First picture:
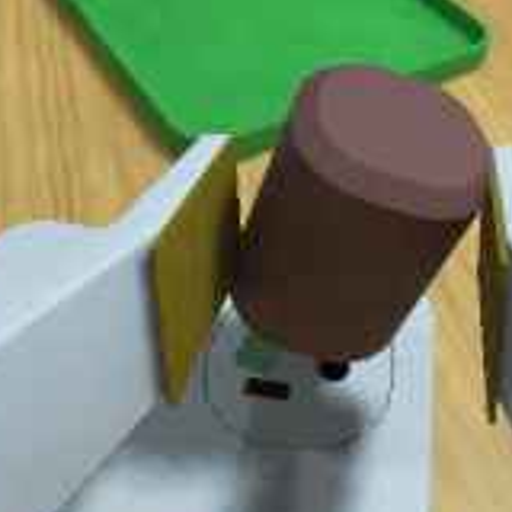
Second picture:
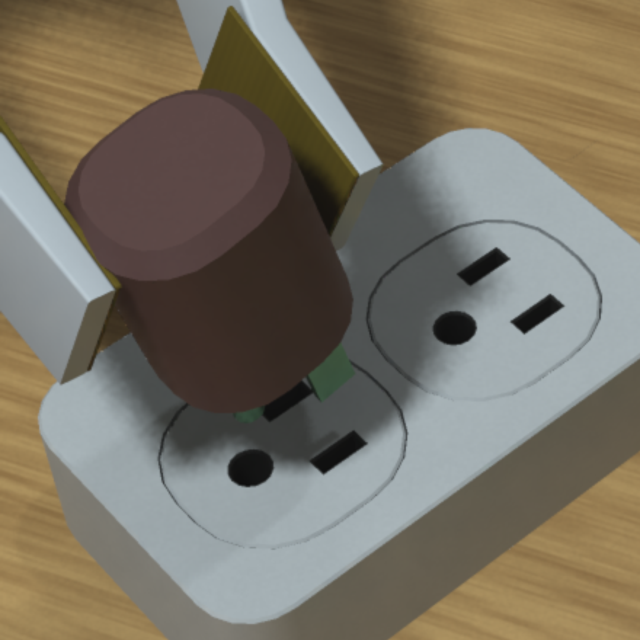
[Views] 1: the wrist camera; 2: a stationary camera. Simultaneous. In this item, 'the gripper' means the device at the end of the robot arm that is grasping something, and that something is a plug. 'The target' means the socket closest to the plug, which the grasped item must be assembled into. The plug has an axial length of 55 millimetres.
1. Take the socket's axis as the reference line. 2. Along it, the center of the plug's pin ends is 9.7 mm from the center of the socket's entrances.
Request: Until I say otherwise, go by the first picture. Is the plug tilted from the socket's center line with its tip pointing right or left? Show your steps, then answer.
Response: Tip at (288, 341)
50 mm back along its center line: (391, 145)
If it were straight, that would be at (320, 130)
The difference has a component of 72.7 px right
At about 7.53 px/mm, that's 72.7 / 7.53 = 9.7 mm
Its tail end leans asin(9.7 / 50) = 11° that way, so its tip points left
=> Left

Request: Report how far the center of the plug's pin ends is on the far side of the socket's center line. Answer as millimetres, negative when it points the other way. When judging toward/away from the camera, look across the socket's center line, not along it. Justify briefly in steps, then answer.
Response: The first picture: tip at (288, 341), socket at (302, 360)
The second picture: tip at (281, 383), socket at (283, 445)
Let g be the gap along the axis, d the offset away from the first picture's camera, and s the offset to the right in the first picture
s ≈ -2.9 mm
In the first picture it looks 2.7 mm out along the axis: 0.51 g + 0.86 d + 0.02 s = 2.7
In the second picture it looks 8.8 mm out along the axis: 0.6 g - 0.69 d - 0.41 s = 8.8
Solving: g = 9.7 mm, d = -2.6 mm
=> -2.6

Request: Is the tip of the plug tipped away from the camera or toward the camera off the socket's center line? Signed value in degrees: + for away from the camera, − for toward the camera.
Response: 0
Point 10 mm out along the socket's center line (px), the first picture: (307, 330)
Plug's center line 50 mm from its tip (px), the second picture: (182, 190)
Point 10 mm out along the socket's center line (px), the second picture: (276, 403)
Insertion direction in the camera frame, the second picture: [-0.02, 0.67, 0.74]
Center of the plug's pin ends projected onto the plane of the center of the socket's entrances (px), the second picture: (288, 423)
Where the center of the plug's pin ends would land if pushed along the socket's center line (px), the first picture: (284, 371)

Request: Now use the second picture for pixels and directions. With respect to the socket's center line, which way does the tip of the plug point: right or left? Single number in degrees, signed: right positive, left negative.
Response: 9
